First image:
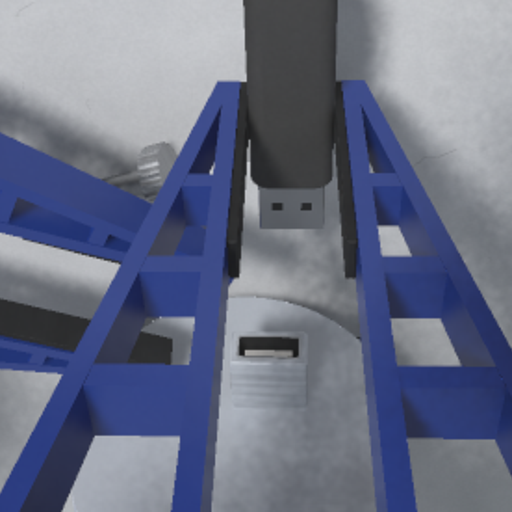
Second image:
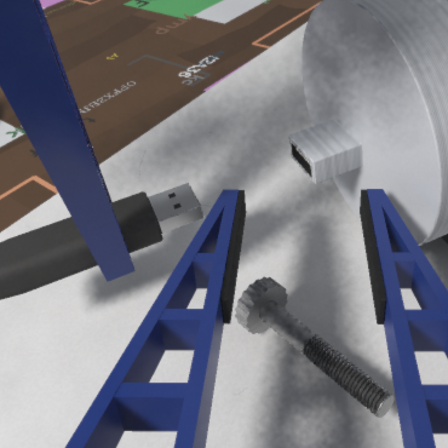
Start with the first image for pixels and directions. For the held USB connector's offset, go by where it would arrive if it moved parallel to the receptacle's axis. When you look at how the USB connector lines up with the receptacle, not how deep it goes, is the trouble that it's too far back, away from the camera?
Yes

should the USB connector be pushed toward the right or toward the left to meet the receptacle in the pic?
toward the left

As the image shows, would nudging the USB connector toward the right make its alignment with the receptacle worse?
Yes
